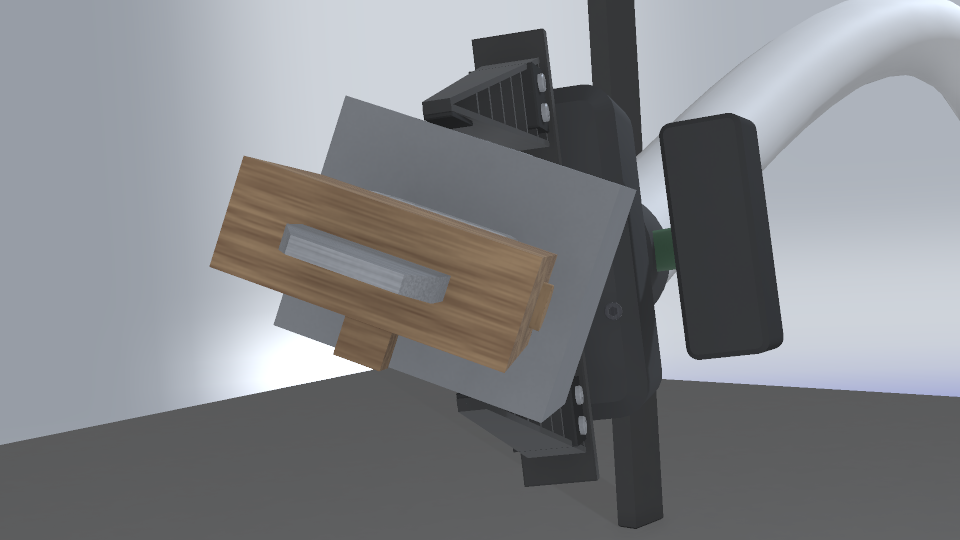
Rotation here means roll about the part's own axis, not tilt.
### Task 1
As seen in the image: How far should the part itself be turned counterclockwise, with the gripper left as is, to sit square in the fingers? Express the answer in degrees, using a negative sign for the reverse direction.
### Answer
26

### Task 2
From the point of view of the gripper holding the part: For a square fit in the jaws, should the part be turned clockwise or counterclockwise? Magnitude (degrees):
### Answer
Clockwise, 26 degrees
